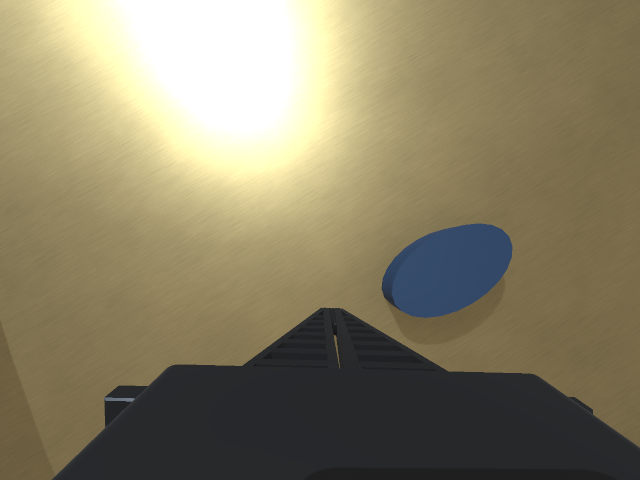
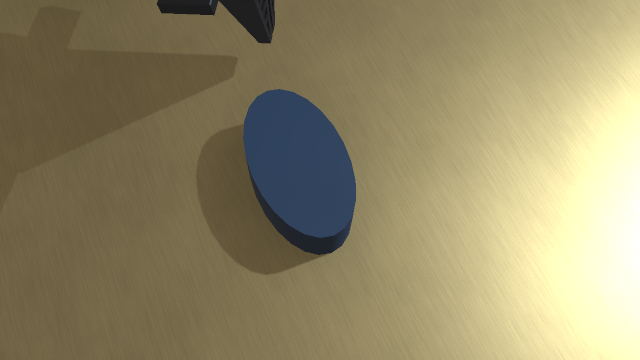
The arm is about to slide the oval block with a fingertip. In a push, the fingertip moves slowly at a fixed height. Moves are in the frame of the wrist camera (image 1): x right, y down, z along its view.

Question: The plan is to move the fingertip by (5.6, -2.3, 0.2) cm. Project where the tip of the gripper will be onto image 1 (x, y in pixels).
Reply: (417, 277)

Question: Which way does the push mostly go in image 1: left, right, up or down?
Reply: right

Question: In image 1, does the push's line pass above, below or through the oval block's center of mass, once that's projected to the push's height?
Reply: Through it

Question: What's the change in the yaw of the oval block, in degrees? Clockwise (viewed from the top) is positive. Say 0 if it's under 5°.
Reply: 0
